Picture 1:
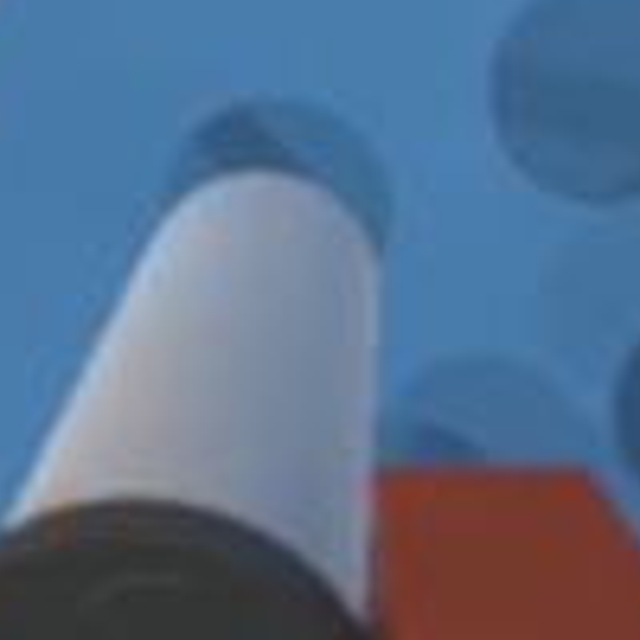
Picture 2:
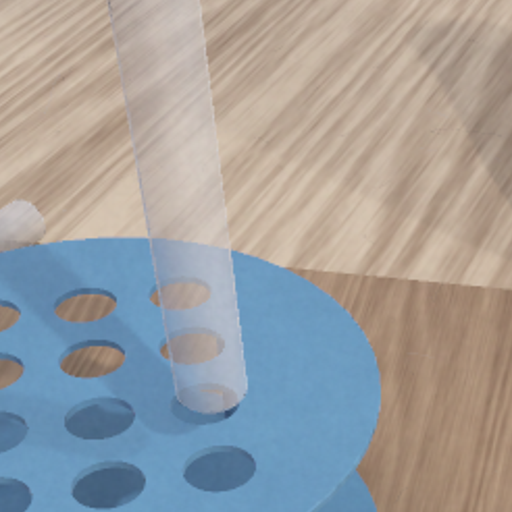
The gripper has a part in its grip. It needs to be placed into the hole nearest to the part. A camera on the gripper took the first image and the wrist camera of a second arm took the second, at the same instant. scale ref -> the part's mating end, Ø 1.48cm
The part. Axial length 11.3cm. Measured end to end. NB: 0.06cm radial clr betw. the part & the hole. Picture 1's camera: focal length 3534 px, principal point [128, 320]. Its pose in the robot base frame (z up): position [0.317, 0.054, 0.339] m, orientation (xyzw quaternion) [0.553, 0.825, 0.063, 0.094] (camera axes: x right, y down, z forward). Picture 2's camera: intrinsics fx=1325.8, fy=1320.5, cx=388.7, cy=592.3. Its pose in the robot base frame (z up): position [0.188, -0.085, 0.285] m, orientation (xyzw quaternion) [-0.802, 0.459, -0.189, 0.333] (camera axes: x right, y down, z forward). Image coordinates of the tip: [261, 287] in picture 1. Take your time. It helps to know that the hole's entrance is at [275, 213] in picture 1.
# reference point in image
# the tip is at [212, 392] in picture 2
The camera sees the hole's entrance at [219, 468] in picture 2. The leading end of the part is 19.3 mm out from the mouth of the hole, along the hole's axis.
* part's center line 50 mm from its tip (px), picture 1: [220, 438]
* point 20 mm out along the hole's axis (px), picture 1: [261, 270]
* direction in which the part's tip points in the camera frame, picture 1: [0.08, -0.16, 0.98]
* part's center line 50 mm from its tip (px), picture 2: [179, 176]
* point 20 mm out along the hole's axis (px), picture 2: [210, 393]
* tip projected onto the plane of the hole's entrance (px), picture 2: [220, 464]
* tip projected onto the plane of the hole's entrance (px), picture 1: [275, 231]

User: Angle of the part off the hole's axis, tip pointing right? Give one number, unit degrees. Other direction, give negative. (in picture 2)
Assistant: 1
